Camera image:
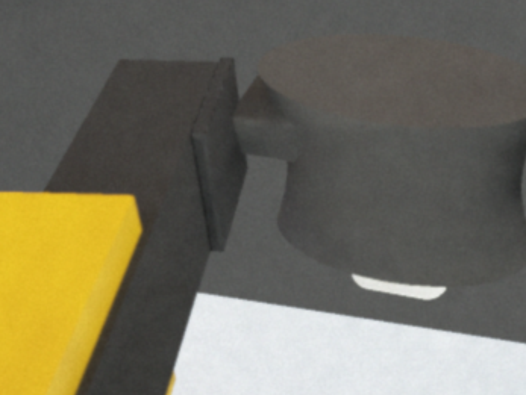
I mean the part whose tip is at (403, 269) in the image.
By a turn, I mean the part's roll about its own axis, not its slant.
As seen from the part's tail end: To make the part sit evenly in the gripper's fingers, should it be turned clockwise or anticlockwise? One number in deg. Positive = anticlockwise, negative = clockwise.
12
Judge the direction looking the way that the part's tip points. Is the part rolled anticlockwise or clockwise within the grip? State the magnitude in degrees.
12° clockwise
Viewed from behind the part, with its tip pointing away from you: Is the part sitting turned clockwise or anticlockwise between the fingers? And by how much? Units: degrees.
12° clockwise
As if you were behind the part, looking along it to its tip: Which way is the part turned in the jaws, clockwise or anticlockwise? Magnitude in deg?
12° clockwise
